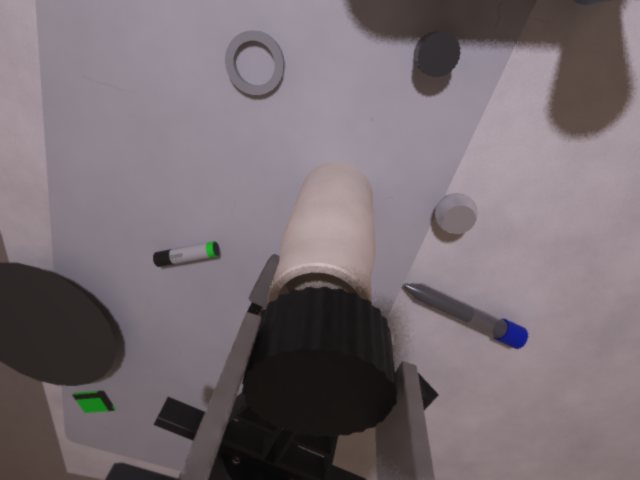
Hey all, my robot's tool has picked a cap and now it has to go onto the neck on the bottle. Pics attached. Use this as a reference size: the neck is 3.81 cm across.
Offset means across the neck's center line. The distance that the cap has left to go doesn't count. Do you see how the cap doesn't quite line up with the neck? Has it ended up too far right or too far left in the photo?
It's ended up too far right.
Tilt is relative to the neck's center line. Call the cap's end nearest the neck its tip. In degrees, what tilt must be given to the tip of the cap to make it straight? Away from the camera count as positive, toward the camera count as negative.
+8°
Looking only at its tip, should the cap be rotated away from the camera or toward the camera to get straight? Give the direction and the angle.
Away from the camera, 8°
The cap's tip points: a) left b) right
a
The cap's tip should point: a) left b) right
b
